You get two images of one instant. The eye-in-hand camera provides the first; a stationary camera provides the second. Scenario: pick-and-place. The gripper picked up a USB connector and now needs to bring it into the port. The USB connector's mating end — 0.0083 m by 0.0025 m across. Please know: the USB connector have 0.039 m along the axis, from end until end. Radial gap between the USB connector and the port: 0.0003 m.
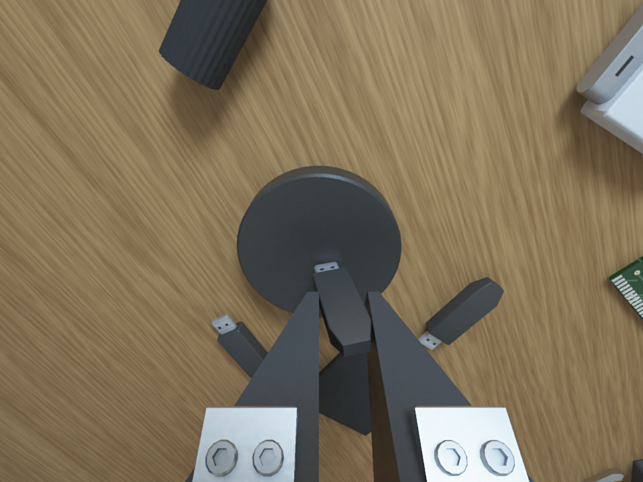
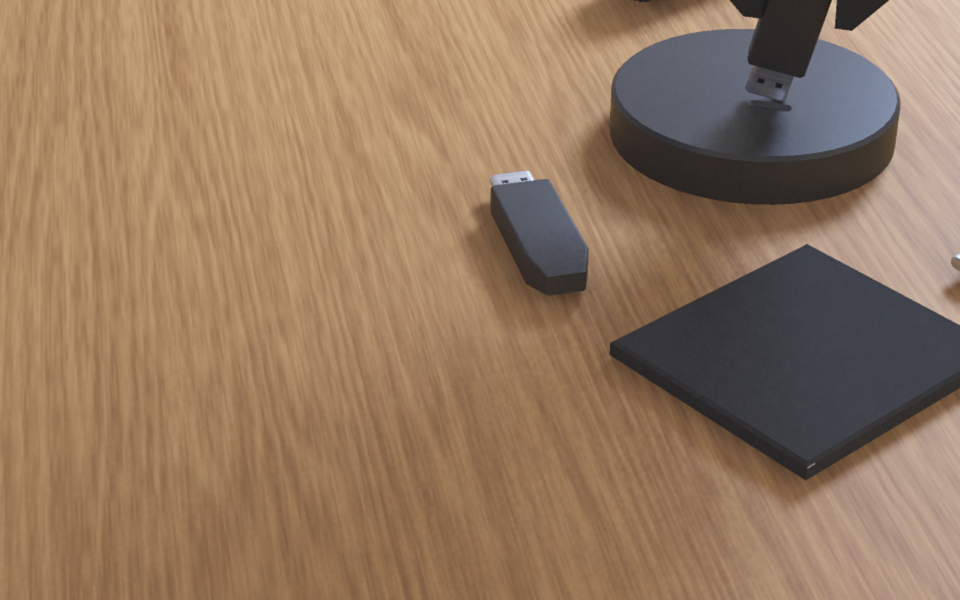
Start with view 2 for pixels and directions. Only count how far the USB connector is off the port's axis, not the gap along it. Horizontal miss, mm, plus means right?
-1.1 mm

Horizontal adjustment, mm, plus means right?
1.1 mm
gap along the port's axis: 1.0 mm
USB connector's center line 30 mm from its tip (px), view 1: x=348, y=325
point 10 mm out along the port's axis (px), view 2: x=774, y=59

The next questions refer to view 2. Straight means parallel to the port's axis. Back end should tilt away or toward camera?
away

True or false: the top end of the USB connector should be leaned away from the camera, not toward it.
True
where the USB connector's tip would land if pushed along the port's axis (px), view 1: x=325, y=264
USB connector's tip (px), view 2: x=765, y=94
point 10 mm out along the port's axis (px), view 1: x=329, y=287
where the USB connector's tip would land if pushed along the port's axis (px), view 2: x=764, y=98
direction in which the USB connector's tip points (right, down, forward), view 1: [-0.19, -0.46, 0.87]
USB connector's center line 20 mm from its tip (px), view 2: x=796, y=6

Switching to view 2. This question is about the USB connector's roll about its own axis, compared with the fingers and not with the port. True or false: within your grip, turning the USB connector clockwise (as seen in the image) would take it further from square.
False

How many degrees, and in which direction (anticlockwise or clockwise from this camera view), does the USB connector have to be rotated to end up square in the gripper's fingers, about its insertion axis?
5°, clockwise

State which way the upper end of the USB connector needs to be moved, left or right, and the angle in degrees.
Left, 12 degrees

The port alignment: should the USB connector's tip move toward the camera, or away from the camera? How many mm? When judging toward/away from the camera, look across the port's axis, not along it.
toward, 2.7 mm
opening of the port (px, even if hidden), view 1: x=329, y=271
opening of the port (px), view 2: x=770, y=105
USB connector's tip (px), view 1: x=325, y=266

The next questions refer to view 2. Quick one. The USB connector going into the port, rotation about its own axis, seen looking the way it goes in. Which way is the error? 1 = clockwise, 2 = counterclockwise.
2

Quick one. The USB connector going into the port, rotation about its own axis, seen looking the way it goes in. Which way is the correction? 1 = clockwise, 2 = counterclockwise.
1
